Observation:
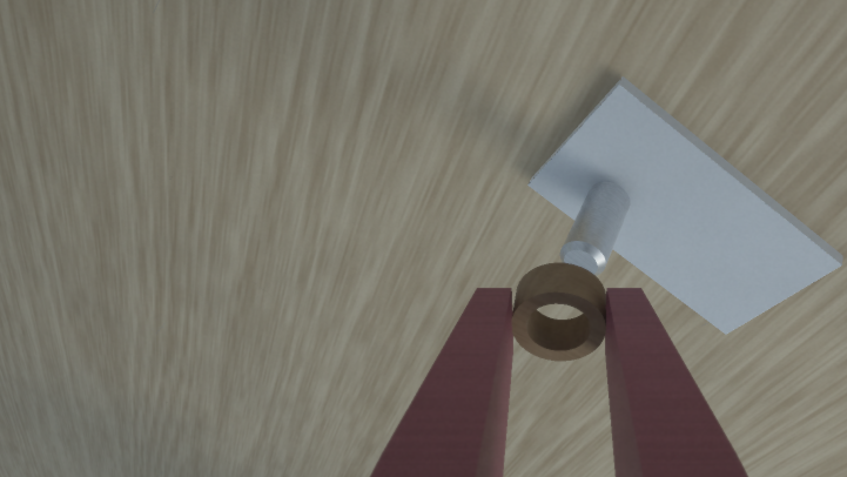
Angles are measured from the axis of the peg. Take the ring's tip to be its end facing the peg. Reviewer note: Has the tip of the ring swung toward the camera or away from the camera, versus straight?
The tip has swung 9° away from the camera.
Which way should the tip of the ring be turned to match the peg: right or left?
Right
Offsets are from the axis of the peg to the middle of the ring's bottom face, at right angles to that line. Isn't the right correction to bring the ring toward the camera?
No
